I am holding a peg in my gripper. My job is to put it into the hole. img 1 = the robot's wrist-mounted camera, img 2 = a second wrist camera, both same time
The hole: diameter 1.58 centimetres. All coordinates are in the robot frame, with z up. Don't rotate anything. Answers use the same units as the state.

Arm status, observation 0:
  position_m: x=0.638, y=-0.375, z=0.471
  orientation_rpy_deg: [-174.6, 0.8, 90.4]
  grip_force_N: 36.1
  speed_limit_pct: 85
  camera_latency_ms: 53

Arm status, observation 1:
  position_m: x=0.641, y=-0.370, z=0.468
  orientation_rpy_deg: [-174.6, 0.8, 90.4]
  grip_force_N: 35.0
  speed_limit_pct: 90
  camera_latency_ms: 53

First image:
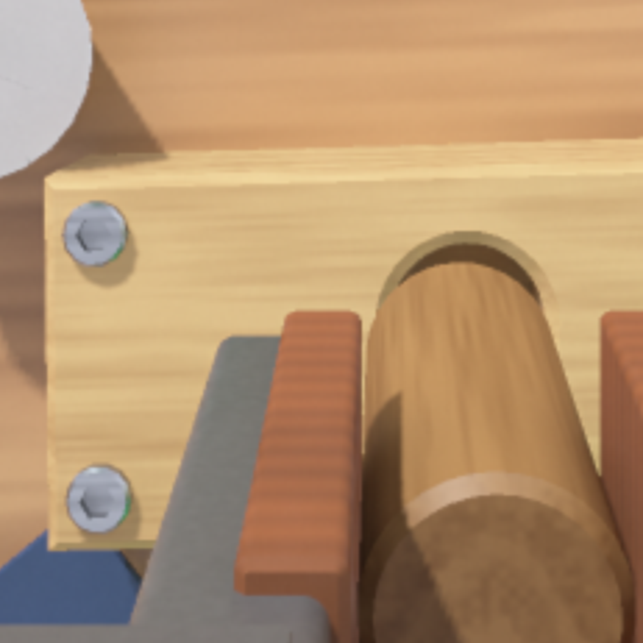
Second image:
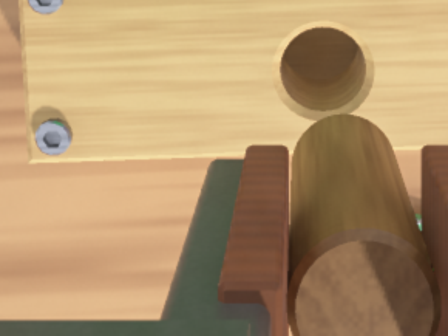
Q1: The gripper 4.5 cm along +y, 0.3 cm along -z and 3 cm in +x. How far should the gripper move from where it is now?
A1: x=0.030, y=0.045, z=-0.003
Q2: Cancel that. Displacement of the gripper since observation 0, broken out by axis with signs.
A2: x=0.003, y=0.005, z=-0.003
